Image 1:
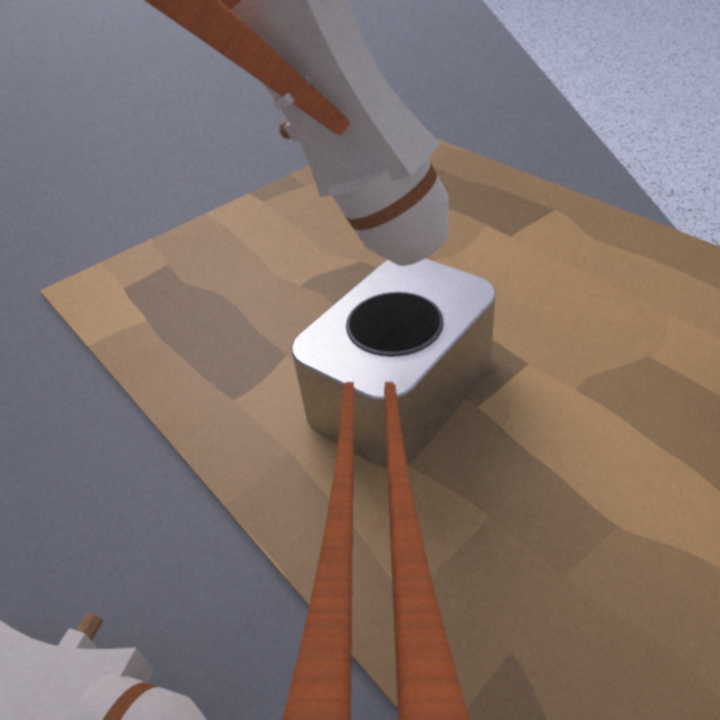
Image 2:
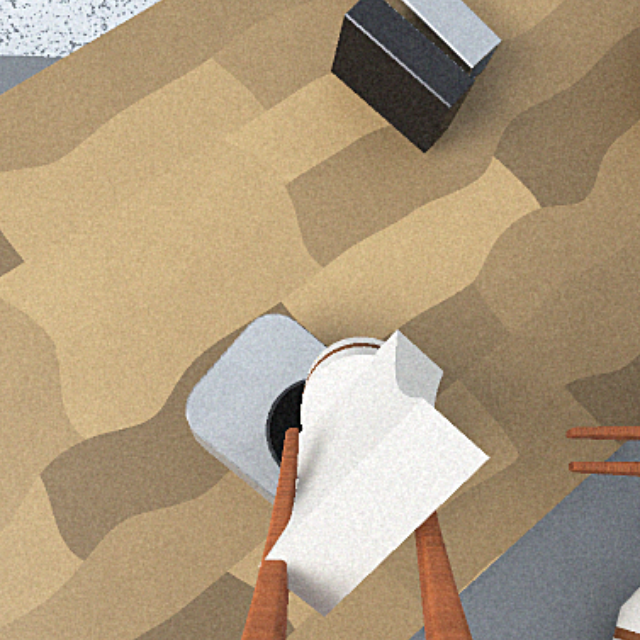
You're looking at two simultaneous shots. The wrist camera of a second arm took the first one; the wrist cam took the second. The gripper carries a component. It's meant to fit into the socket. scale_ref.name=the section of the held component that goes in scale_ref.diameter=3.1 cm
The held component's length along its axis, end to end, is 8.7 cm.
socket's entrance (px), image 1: [394, 321]
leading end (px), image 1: [420, 246]
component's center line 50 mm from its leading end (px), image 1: [339, 110]
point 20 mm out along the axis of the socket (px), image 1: [391, 277]
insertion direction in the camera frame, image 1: [0.09, 0.72, 0.68]
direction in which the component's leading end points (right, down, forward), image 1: [0.52, 0.71, 0.48]
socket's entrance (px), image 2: [320, 430]
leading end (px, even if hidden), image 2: [359, 381]
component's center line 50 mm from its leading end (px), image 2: [365, 440]
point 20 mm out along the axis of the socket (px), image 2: [328, 423]
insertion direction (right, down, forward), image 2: [-0.16, 0.15, 0.98]
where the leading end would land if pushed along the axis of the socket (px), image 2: [340, 400]
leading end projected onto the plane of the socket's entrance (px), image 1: [423, 330]
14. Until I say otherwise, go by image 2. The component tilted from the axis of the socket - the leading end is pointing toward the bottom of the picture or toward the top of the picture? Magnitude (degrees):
up, 26°
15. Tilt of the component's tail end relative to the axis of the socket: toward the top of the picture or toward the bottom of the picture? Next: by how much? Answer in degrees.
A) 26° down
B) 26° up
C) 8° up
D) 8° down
A
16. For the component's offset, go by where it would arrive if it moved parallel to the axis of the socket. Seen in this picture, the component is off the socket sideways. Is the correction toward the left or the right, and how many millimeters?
Toward the left, 6.7 mm
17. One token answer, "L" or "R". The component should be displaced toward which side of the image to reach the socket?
L
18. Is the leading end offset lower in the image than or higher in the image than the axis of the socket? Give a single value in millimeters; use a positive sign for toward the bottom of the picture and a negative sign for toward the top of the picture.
-10.3
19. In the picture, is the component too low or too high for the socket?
It's too high in the picture.
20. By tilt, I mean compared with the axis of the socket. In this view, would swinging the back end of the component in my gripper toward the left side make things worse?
Yes
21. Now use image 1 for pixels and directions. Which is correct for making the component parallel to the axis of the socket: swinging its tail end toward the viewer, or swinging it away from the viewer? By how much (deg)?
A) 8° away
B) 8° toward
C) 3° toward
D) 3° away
B
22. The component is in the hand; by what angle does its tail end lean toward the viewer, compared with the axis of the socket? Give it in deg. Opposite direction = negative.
-8
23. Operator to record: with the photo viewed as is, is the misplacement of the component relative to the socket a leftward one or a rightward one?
Rightward
